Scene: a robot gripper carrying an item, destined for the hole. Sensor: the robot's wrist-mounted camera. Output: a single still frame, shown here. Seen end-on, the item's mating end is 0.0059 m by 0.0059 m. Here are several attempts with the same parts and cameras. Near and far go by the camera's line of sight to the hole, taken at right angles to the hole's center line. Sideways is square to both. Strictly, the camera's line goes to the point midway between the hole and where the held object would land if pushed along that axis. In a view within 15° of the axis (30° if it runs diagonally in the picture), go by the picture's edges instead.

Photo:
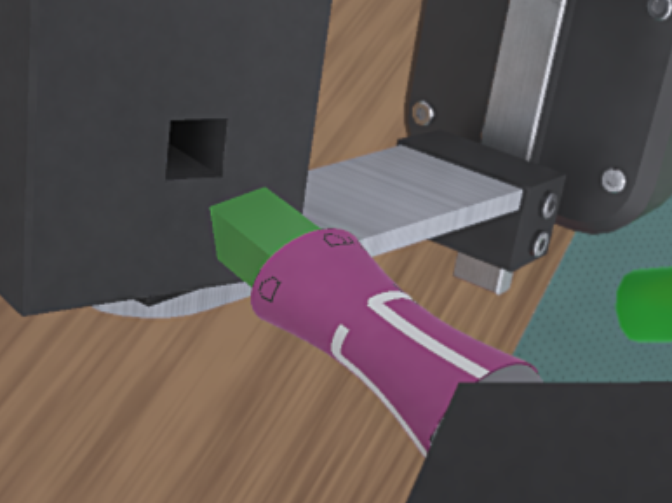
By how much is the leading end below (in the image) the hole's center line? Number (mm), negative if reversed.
+3.8
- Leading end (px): x=239, y=221
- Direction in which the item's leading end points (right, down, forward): [-0.72, -0.48, 0.51]

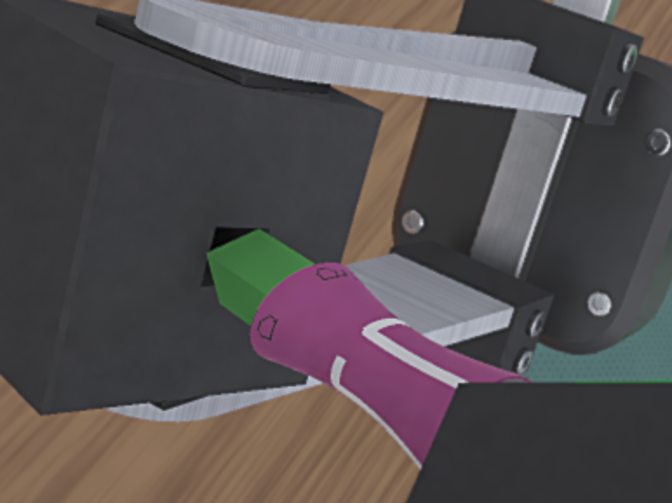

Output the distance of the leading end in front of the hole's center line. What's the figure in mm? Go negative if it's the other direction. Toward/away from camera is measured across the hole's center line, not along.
+1.5
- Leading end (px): x=238, y=265
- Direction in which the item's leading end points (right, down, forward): [-0.74, -0.40, 0.55]

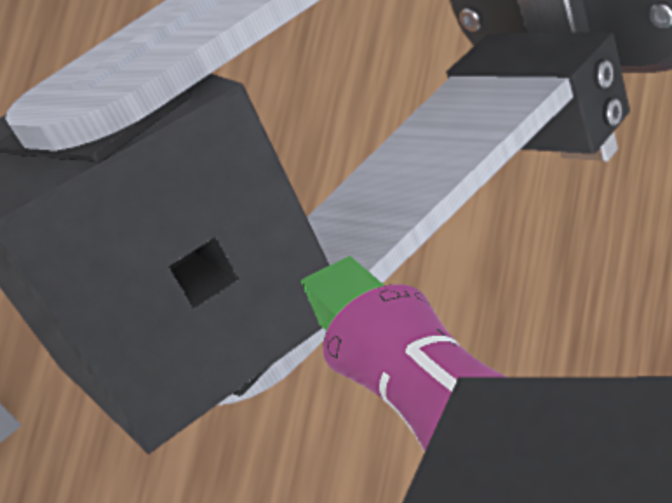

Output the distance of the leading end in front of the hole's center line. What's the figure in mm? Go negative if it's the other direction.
-3.4

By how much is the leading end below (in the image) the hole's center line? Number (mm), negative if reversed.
-5.8
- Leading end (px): x=333, y=289
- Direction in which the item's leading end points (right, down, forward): [-0.56, -0.37, 0.74]

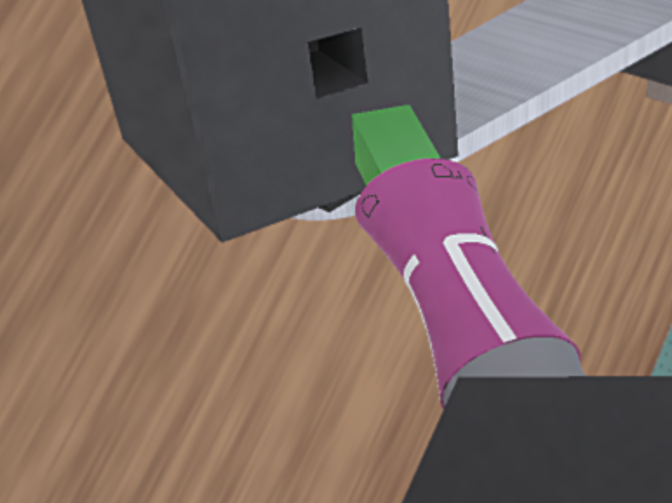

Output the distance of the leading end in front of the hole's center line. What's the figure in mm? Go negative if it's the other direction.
-1.7

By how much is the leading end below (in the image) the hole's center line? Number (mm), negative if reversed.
+3.5
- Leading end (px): x=381, y=133
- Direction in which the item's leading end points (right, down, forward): [-0.41, -0.66, 0.63]

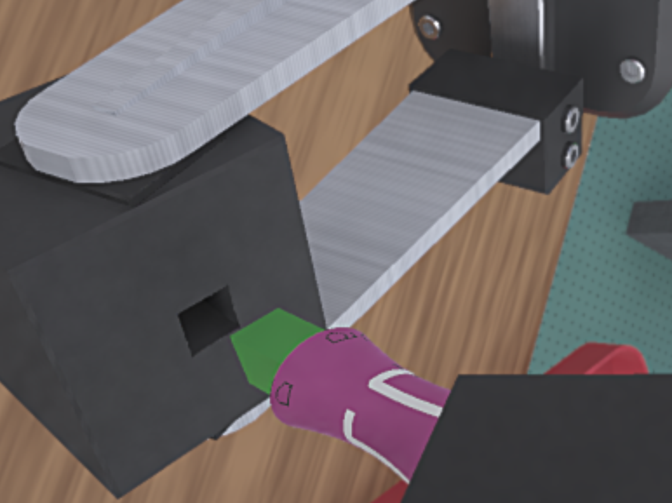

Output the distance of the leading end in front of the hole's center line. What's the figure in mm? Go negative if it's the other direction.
+2.3

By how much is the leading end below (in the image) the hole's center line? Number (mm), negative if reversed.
-1.4
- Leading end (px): x=262, y=344
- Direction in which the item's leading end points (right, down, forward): [-0.72, -0.25, 0.65]

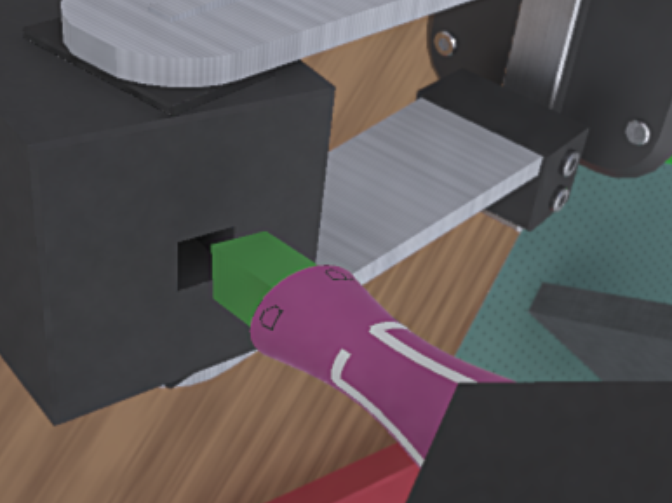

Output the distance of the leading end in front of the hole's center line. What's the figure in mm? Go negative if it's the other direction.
+3.4

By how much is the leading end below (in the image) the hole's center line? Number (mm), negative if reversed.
-1.9
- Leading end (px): x=238, y=263
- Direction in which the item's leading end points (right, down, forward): [-0.74, -0.41, 0.54]

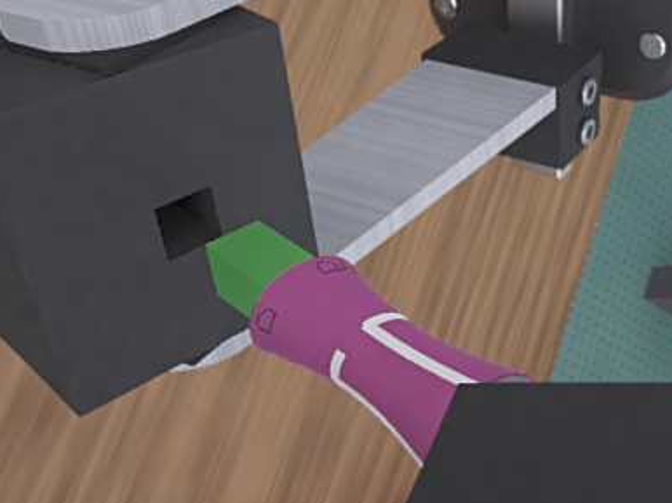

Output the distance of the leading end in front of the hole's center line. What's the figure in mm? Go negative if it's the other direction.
0.0

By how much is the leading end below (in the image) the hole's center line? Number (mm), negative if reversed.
0.0
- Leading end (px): x=236, y=256
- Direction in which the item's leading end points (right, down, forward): [-0.74, -0.41, 0.54]
